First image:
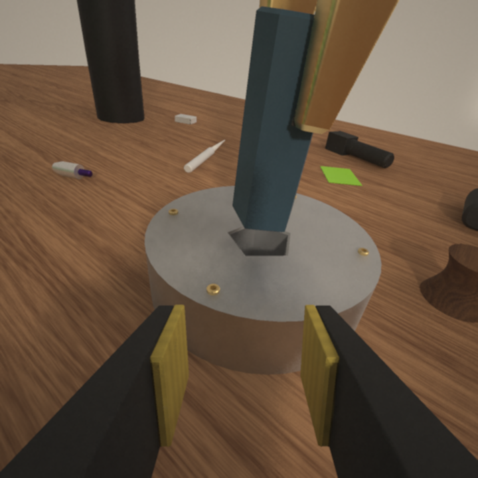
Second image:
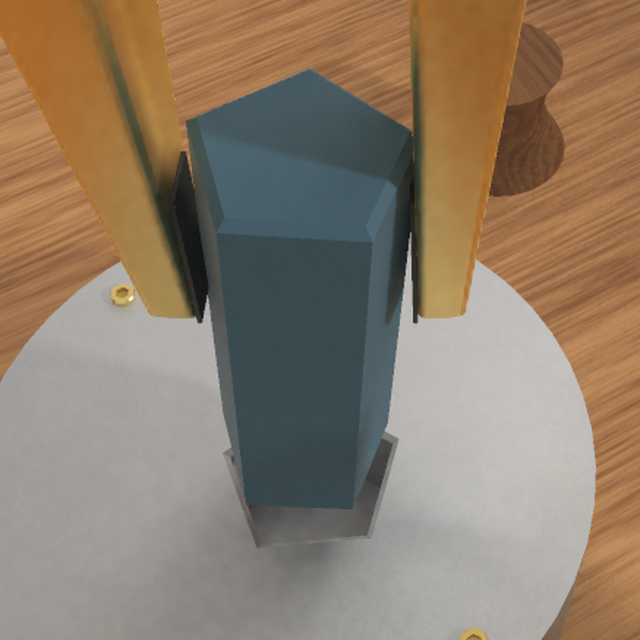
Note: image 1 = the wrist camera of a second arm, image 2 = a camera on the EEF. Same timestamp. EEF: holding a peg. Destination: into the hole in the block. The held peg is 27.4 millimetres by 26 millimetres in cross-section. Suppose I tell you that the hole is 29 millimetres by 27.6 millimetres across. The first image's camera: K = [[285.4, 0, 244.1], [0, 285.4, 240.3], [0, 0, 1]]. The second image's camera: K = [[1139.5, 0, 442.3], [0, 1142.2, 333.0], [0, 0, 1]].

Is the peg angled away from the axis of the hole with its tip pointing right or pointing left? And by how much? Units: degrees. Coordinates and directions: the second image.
left, 6 deg

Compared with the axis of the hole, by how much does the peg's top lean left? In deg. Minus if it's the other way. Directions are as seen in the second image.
-6
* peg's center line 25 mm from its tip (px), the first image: (273, 164)
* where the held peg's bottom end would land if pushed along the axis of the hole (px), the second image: (311, 477)

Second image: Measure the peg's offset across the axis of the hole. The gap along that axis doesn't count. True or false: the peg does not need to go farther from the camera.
False

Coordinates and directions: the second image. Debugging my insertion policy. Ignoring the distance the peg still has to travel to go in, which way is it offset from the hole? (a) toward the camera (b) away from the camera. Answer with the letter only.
a
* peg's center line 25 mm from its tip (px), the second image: (303, 366)
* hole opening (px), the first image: (261, 238)
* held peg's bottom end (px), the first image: (262, 216)
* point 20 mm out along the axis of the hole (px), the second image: (300, 416)
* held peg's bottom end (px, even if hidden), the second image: (304, 445)
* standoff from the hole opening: 12 mm
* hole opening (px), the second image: (312, 471)
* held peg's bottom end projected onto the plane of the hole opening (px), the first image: (259, 238)
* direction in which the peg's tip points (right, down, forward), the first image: [-0.13, 0.77, 0.63]

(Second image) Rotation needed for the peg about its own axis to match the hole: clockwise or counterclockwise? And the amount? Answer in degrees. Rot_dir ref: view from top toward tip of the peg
counterclockwise, 5 deg
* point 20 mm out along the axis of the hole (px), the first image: (266, 200)
